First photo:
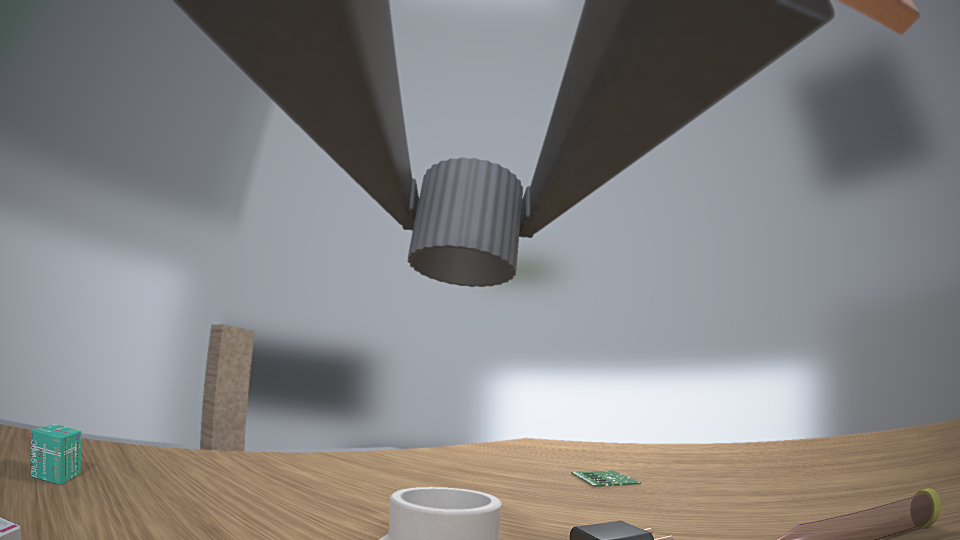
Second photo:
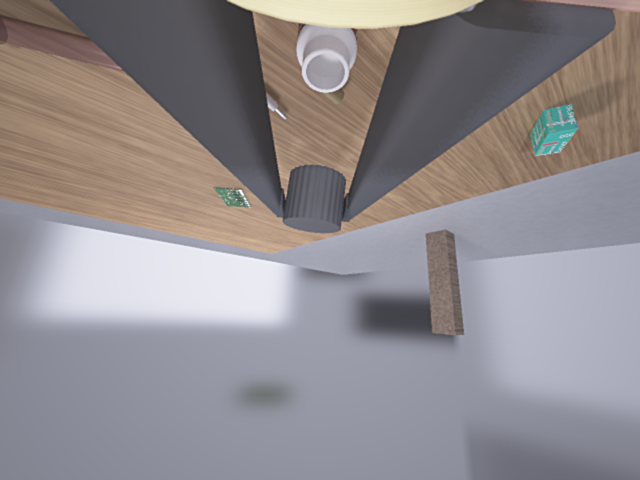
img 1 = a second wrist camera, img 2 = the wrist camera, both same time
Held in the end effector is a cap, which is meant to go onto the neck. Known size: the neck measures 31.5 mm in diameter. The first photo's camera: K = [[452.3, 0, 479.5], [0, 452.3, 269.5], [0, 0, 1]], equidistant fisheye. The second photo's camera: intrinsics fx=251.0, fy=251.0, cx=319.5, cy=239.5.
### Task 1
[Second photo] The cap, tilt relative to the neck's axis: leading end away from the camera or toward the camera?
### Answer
toward
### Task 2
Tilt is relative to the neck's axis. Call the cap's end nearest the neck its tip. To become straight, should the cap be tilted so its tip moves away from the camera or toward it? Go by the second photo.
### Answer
It should be tilted so its tip moves away from the camera.
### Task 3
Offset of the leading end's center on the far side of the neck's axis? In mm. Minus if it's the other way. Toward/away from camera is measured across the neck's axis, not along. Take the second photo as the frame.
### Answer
12.4
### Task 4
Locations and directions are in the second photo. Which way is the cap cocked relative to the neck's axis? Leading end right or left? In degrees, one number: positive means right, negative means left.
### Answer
4
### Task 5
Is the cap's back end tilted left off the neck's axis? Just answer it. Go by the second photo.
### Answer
yes
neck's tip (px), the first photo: [445, 498]
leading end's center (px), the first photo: [461, 268]
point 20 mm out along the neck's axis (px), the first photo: [449, 430]
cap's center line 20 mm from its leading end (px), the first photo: [468, 214]
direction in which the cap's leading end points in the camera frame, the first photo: [-0.11, 0.93, -0.36]
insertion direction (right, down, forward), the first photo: [-0.05, 0.96, -0.27]
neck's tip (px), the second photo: [325, 73]
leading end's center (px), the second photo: [318, 178]
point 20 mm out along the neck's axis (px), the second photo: [324, 97]
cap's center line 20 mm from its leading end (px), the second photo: [314, 208]
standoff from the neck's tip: 71.1 mm
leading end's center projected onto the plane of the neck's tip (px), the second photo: [323, 89]
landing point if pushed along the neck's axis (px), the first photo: [448, 489]
